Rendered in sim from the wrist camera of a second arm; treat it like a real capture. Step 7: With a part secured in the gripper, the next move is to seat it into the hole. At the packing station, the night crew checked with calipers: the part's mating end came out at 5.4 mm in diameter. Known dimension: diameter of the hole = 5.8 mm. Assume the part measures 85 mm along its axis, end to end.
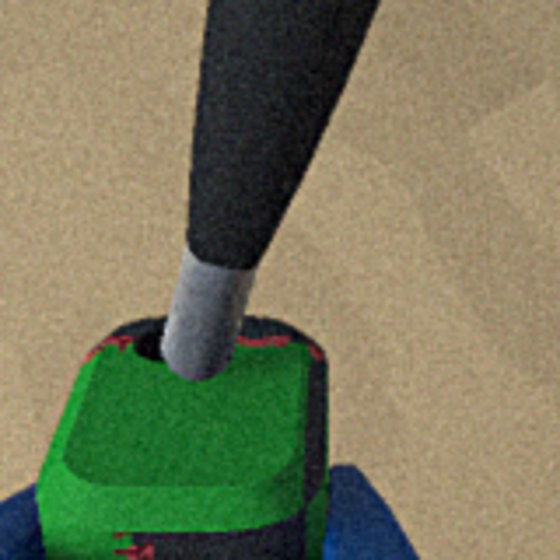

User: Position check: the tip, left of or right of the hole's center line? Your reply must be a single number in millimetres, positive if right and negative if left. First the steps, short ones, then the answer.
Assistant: Tip at x=194, y=359, hole at x=171, y=343
Gap along the axis ≈ 1.0 mm
Pushed straight in, it lands at x=194, y=370
Its miss has a component of 21.7 px right
Scale that way ≈ 12.62 px/mm
Offset = 21.7 / 12.62 = 1.7 mm
Final answer: 1.7
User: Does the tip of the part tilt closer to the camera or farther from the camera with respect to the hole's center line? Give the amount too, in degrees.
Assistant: farther, 19°
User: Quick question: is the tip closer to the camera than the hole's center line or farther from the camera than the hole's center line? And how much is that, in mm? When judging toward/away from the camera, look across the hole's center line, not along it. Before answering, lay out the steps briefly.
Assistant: Tip at x=194, y=359, hole at x=171, y=343
Gap along the axis ≈ 1.0 mm
Pushed straight in, it lands at x=194, y=370
Its miss has a component of 28.8 px closer to the camera
Scale that way ≈ 6.29 px/mm
Offset = 28.8 / 6.29 = 4.6 mm
Final answer: closer, 4.6 mm
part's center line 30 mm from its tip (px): x=281, y=38
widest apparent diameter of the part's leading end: 56 px
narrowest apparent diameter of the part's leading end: 41 px
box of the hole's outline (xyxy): [134, 326, 206, 361]
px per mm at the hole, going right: 12.4
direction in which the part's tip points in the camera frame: [-0.27, 0.68, 0.68]
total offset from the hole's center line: 4.9 mm
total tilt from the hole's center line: 23°
